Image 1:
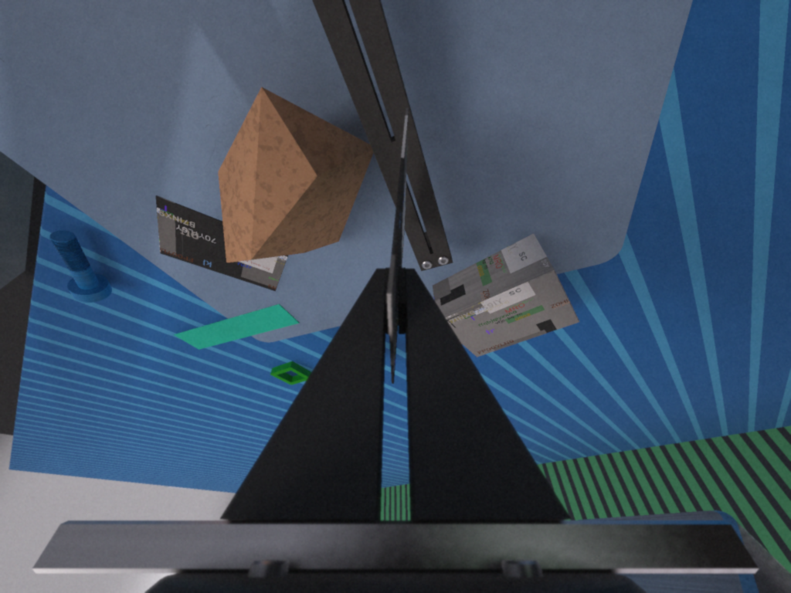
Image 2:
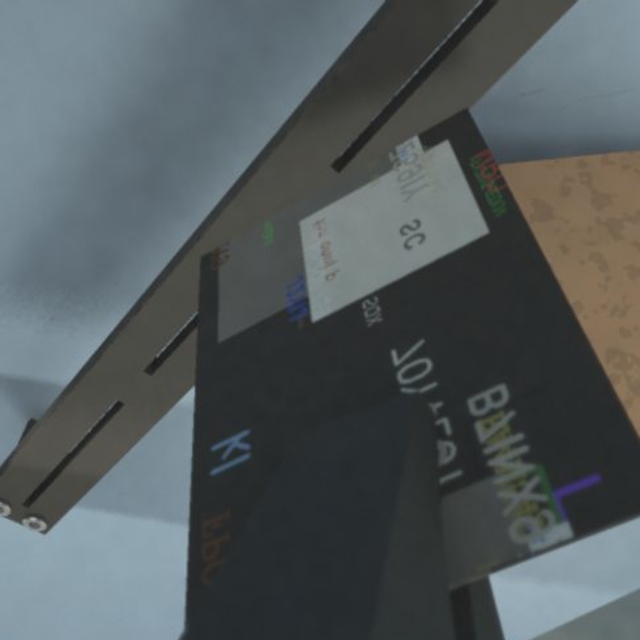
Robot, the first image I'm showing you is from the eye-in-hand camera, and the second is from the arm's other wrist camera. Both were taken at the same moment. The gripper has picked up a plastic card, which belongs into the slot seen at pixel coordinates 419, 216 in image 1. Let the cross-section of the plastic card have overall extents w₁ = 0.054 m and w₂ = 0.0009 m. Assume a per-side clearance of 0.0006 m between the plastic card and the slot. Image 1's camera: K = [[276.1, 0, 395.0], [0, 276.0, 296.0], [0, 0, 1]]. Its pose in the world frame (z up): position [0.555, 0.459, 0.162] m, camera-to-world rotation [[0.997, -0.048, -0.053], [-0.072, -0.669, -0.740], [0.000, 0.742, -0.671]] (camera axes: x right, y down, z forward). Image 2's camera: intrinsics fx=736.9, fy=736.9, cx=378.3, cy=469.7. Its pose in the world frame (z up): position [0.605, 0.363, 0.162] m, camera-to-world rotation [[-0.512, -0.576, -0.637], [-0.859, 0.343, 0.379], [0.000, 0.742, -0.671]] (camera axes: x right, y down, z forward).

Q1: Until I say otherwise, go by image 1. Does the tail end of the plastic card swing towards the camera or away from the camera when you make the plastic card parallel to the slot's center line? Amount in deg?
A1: 6° towards

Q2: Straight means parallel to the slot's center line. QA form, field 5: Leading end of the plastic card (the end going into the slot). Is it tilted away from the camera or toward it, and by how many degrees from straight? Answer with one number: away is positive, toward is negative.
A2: -6°

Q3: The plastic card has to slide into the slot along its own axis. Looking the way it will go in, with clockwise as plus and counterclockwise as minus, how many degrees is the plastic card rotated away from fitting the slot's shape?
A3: +20°

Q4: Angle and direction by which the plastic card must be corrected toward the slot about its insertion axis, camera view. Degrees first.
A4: 20° counterclockwise

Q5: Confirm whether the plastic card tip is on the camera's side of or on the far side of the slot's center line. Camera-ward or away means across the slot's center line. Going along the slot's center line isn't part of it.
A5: camera's side

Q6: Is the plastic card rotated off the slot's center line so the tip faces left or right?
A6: right

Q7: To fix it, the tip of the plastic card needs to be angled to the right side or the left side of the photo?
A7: It needs to be angled to the left side.

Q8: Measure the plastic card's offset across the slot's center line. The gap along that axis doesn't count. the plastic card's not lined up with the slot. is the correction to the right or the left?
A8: to the right

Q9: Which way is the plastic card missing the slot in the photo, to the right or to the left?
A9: It's missing it to the left.
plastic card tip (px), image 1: (405, 175)
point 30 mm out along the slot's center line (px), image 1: (422, 251)
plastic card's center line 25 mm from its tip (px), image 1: (402, 210)
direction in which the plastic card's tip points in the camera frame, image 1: [0.07, -0.81, 0.58]
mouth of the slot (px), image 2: (443, 51)
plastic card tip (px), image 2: (327, 187)
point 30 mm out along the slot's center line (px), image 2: (456, 129)
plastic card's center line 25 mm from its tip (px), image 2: (342, 265)
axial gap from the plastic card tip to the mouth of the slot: 8.5 mm
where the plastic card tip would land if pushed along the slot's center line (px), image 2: (330, 165)
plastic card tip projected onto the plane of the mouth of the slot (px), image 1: (405, 167)
